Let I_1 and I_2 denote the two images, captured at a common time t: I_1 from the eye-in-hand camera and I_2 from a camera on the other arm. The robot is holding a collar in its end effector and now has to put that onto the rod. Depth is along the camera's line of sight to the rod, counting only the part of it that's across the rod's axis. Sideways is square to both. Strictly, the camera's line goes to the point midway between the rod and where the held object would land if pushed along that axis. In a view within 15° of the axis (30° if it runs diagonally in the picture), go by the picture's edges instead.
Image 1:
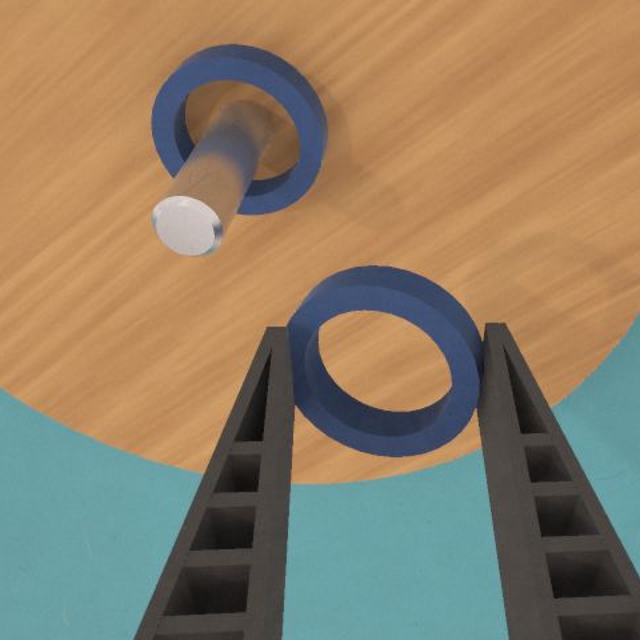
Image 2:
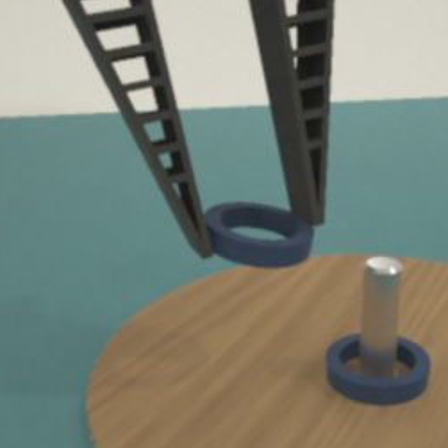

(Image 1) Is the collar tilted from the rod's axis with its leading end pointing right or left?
Right

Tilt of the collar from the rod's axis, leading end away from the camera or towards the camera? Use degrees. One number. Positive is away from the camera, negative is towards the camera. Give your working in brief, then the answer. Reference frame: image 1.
Leading end at (387, 352)
10 mm back along its center line: (369, 393)
If it were straight, that would be at (379, 401)
The difference has a component of 3.5 px towards the camera
At about 5.53 px/mm, that's 3.5 / 5.53 = 0.6 mm
Its rear end leans asin(0.6 / 10) = 3° that way, so its leading end points away from the camera
So: +3

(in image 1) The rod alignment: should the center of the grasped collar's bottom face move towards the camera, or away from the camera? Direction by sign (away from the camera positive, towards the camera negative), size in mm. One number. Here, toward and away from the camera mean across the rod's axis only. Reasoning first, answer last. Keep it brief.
Image 1: leading end at (387, 352), rod at (185, 231)
Image 2: leading end at (256, 243), rod at (383, 262)
Let g be the gap along the axis, d the offset away from image 1's camera, and s the offset to the right in image 1
s ≈ 31.9 mm
In image 1 it looks 1.3 mm out along the axis: 0.61 g + 0.77 d - 0.18 s = 1.3
In image 2 it looks 3.2 mm out along the axis: 0.93 g + 0.36 d - 0.09 s = 3.2
Solving: g = 4.3 mm, d = 5.7 mm
So: -5.7
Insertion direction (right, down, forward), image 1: [0.07, -0.60, 0.80]
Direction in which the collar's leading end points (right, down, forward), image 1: [0.21, -0.48, 0.85]
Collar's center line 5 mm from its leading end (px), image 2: (259, 226)
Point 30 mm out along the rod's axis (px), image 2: (390, 143)
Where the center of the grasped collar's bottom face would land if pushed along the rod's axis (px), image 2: (256, 258)
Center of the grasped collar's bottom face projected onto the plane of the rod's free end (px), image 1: (390, 334)

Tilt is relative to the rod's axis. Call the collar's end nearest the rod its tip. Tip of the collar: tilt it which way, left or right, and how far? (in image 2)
10° to the right
